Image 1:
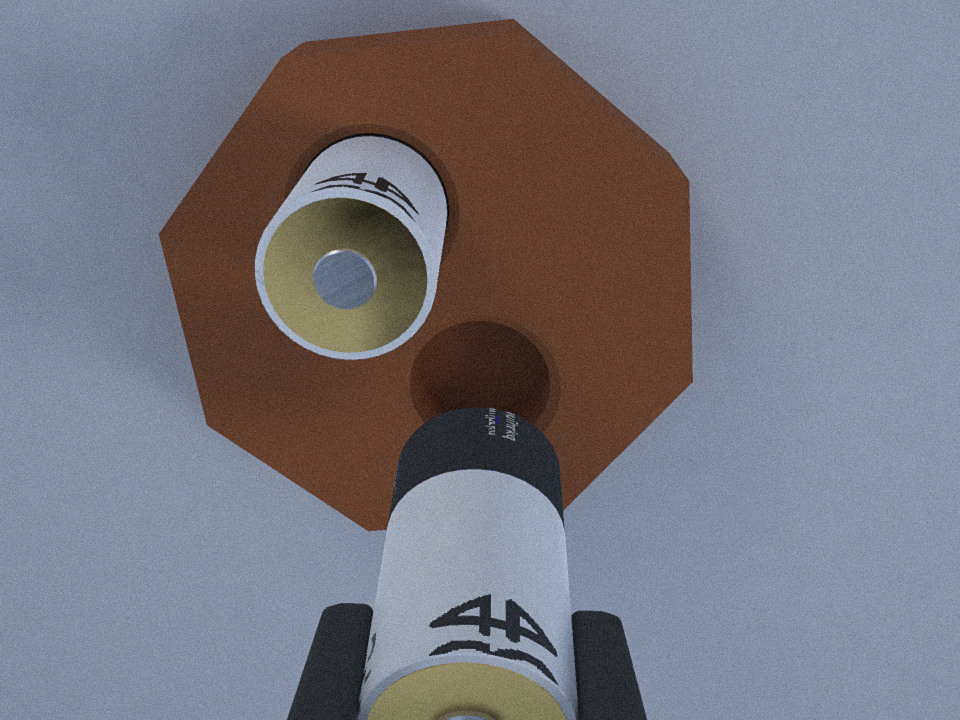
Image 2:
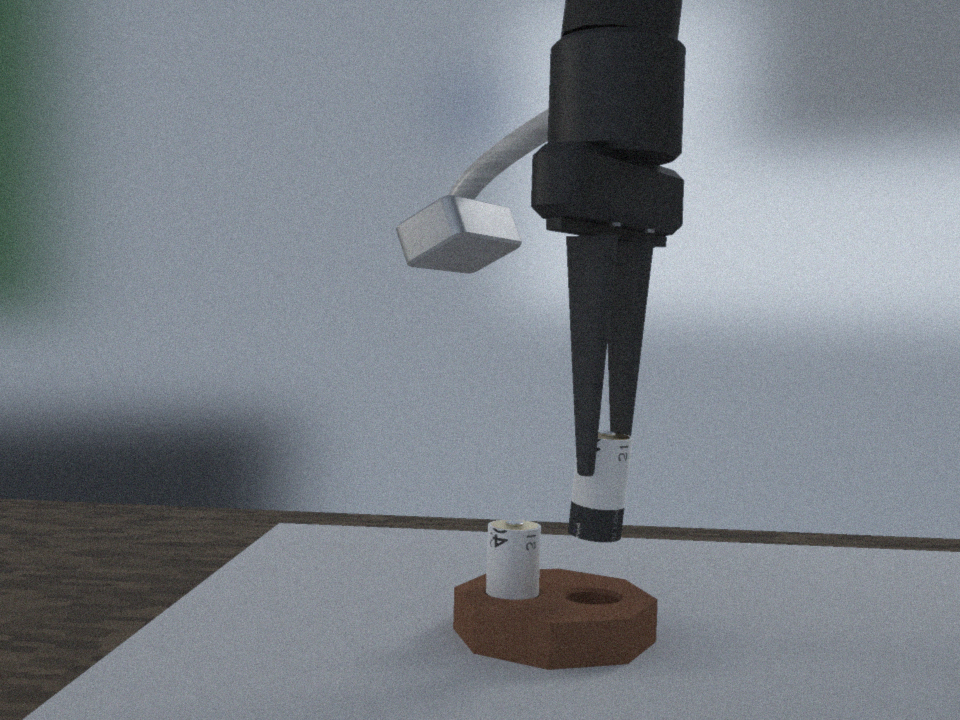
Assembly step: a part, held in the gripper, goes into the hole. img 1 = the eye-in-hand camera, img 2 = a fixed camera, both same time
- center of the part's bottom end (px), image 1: (478, 474)
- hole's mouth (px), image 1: (479, 390)
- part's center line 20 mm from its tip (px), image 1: (475, 559)
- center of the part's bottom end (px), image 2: (594, 535)
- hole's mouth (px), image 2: (591, 595)
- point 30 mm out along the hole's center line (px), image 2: (593, 534)
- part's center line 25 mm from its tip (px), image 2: (600, 485)
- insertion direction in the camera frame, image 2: [-0.03, 1.00, 0.04]
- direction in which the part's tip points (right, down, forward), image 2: [-0.10, 0.99, 0.11]
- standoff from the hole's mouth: 29.9 mm
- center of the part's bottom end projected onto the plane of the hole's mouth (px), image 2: (592, 595)
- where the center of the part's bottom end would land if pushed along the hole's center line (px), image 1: (481, 390)
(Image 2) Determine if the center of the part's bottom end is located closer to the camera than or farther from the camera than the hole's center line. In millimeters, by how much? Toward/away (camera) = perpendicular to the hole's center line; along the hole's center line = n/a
0.2 mm farther
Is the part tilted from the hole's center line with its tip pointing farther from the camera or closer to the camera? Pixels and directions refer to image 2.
farther
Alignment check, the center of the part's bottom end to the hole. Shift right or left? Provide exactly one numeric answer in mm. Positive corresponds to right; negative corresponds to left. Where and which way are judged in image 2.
-0.1
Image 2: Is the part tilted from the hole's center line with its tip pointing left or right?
left
